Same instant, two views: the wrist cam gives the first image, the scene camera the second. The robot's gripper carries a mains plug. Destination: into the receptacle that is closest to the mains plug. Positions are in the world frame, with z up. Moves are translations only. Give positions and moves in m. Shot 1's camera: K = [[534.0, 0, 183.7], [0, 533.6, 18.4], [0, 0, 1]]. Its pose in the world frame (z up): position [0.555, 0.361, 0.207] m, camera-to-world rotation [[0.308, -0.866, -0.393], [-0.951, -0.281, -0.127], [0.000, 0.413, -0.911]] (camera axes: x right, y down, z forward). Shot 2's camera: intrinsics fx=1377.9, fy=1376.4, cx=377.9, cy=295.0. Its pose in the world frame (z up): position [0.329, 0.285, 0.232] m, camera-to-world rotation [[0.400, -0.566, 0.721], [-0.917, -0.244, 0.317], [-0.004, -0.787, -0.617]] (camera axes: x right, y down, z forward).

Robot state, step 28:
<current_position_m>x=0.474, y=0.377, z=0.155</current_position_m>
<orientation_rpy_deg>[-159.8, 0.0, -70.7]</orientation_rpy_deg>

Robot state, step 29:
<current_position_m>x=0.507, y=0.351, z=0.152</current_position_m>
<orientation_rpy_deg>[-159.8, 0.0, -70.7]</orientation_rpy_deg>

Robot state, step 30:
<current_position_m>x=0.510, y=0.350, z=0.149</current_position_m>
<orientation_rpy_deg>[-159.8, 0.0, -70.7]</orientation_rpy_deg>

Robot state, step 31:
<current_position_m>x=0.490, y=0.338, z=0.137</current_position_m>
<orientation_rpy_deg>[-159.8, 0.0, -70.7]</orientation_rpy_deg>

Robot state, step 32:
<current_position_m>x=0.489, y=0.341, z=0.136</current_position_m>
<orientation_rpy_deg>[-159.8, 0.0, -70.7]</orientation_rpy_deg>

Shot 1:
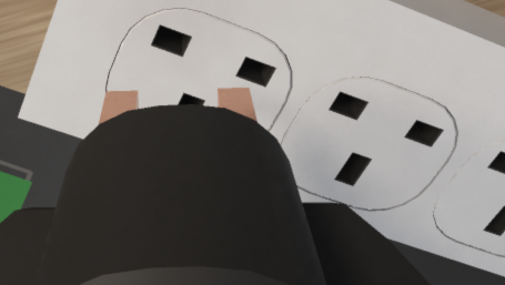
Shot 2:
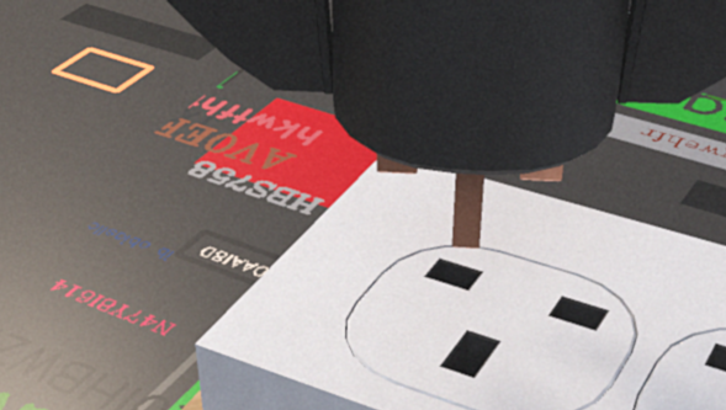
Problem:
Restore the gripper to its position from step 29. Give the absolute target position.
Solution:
x=0.507, y=0.351, z=0.152

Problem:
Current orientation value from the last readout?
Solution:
[-159.8, 0.0, -70.7]

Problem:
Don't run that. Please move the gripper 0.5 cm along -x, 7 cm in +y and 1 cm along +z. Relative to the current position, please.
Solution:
x=-0.005, y=0.070, z=0.010
